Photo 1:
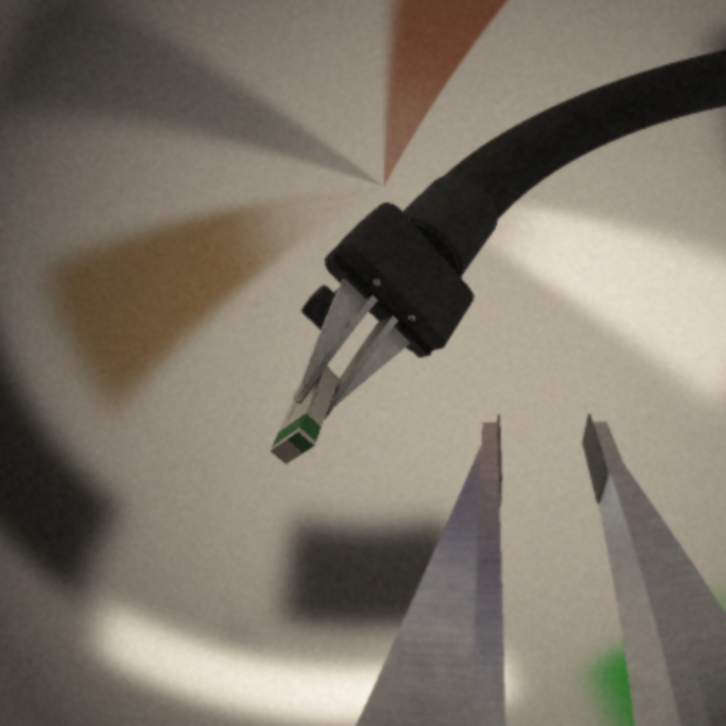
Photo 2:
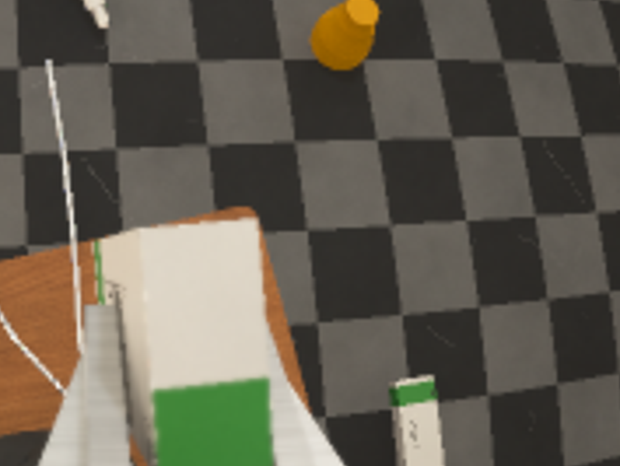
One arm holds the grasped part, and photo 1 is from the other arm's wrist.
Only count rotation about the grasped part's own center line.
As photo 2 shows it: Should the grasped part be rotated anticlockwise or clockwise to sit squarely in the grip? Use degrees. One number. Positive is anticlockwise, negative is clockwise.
-5

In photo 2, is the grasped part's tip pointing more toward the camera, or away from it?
away
